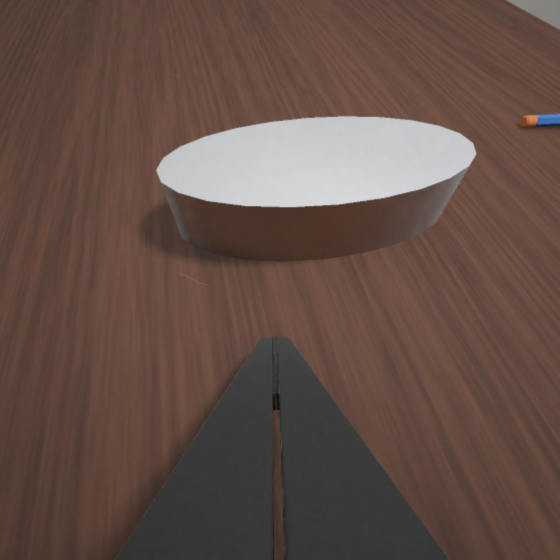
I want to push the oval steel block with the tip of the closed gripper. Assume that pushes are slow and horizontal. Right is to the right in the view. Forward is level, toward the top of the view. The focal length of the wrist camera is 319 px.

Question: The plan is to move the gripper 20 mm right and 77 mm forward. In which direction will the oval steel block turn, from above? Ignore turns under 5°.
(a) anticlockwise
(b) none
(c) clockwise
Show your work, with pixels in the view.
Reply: The push goes from (274, 343) to (313, 208).
In the view, it goes mostly up.
The center of mass is at (317, 187). Projected to the push's height, it's at (316, 194).
The push's line passes through the center of mass.
Pushing up, through the center of mass, slides it with almost no turn.
Answer: b
